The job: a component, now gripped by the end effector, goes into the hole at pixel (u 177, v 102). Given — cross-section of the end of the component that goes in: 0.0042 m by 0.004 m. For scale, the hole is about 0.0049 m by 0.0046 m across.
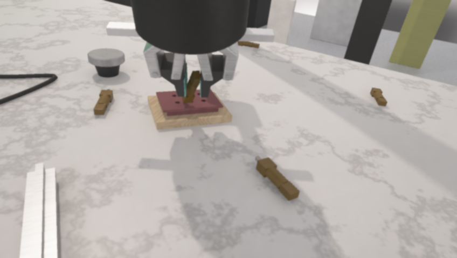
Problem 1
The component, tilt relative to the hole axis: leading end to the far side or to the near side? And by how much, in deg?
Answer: far side, 34 deg
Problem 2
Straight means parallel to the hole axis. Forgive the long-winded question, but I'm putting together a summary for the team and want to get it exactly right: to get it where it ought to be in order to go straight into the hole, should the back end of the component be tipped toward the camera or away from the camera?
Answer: Away
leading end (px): [184, 101]
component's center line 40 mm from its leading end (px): [196, 77]
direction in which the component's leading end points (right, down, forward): [-0.34, 0.39, 0.86]
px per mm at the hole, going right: 1.2
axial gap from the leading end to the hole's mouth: 1 mm
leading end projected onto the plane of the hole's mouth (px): [184, 102]
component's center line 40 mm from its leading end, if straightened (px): [186, 57]
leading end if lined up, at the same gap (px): [177, 101]
